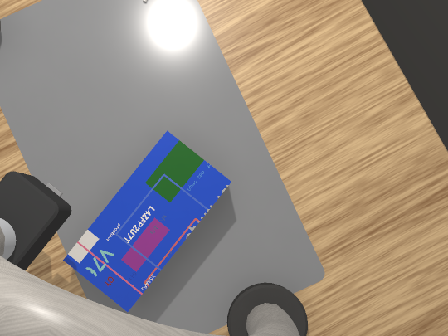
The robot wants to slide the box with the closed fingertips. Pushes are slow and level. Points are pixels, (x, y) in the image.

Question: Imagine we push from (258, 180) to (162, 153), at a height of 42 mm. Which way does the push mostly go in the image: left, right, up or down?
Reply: left

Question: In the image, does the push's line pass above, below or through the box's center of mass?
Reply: Above it

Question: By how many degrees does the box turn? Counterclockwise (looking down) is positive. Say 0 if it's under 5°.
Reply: 27
